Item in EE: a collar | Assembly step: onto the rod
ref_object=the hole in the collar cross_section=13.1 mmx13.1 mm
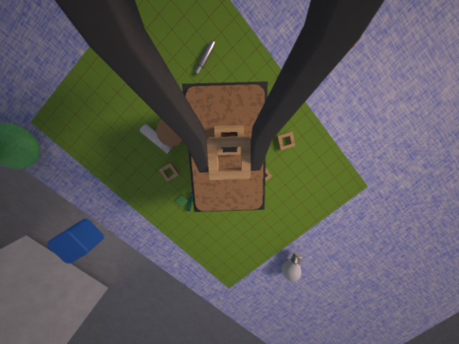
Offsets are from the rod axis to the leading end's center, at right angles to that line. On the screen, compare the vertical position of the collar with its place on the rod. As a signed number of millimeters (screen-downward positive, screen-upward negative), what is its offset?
+6 mm

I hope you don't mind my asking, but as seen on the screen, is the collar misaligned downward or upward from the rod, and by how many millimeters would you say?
Downward, 6 mm

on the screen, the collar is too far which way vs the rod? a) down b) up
a
